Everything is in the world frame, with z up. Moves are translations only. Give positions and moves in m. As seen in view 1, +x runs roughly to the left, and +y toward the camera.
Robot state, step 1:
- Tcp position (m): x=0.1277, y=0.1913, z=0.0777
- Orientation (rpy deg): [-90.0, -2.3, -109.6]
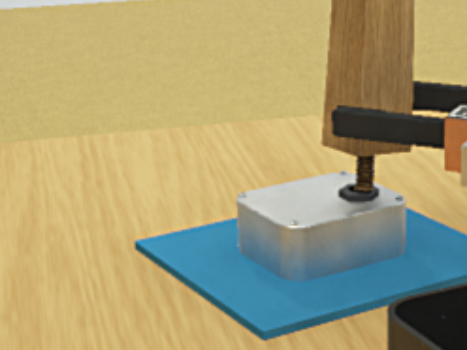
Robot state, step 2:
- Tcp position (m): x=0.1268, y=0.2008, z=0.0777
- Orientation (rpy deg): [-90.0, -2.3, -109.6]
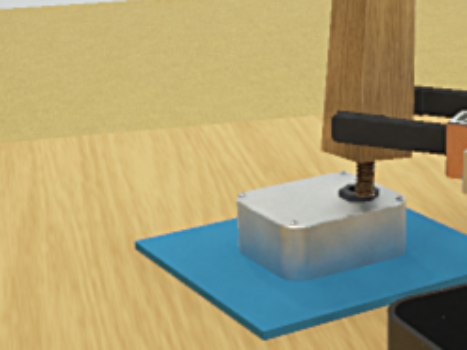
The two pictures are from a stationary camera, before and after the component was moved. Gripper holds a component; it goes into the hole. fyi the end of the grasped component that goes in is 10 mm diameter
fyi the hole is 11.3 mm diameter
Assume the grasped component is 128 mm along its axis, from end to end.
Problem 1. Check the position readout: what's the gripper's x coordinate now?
0.1268

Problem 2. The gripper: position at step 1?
x=0.1277, y=0.1913, z=0.0777
